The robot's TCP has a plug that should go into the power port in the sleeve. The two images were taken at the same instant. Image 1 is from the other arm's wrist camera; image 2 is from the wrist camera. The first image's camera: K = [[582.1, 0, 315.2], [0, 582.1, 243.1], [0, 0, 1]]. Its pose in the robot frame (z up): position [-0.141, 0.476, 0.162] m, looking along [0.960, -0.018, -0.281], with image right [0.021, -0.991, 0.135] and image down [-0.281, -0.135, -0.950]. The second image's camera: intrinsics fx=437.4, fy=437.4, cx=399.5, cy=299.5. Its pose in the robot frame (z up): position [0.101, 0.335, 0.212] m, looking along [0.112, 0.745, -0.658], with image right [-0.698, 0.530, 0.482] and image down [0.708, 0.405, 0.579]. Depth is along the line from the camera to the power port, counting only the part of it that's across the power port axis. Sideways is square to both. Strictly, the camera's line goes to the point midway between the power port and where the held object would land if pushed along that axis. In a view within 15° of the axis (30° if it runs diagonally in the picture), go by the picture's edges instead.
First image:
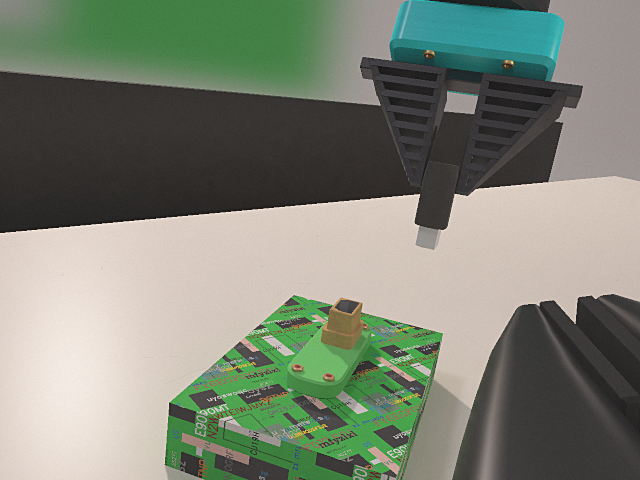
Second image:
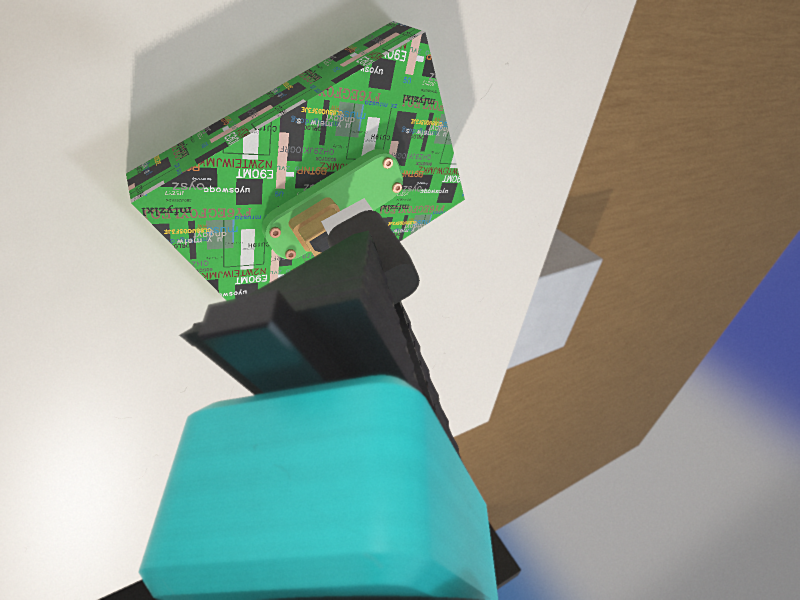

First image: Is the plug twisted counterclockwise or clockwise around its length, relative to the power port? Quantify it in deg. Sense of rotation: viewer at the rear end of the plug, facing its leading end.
0°
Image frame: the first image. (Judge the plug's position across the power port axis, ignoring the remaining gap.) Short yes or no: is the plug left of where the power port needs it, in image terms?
No
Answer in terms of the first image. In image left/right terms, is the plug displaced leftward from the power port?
No
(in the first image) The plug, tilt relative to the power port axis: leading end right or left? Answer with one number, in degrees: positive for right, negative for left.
-1
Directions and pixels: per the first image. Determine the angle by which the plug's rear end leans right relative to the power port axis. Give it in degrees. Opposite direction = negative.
1
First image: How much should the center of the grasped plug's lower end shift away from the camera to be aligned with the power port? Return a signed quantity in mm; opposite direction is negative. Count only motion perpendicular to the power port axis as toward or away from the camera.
10.4
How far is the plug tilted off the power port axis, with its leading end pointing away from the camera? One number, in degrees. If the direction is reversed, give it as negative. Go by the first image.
-6
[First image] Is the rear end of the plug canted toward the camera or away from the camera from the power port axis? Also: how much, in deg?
Away, 6°
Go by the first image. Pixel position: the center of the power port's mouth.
(346, 305)
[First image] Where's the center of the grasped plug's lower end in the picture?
(426, 245)
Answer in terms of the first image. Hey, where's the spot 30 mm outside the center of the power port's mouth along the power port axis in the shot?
(356, 248)
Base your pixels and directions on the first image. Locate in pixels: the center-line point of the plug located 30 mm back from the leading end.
(440, 179)
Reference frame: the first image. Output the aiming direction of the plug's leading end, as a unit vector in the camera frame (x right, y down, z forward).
[-0.17, 0.97, 0.18]
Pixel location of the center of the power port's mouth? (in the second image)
(329, 239)
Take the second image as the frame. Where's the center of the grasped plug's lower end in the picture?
(347, 219)
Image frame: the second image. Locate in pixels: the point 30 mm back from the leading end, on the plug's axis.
(380, 273)
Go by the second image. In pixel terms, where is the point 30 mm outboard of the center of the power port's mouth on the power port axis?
(358, 276)
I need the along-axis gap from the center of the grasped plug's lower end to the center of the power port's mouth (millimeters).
39.9 mm
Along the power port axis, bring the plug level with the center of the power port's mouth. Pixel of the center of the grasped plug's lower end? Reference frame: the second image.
(306, 172)
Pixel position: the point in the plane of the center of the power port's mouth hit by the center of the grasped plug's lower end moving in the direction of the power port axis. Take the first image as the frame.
(410, 326)
